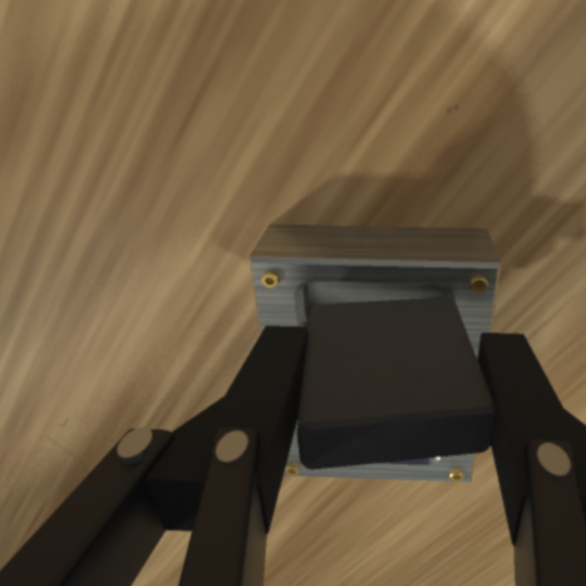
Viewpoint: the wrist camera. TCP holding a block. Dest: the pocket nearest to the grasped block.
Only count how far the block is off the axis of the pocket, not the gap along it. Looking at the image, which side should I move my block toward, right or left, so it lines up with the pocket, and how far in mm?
Left, 2.6 mm
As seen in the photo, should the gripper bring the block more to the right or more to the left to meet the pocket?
It should bring it more to the left.
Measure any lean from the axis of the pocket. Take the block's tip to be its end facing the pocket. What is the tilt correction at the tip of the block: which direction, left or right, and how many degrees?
Right, 7°
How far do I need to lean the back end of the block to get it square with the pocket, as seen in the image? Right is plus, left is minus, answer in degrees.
-7°
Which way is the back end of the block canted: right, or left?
It's canted right.
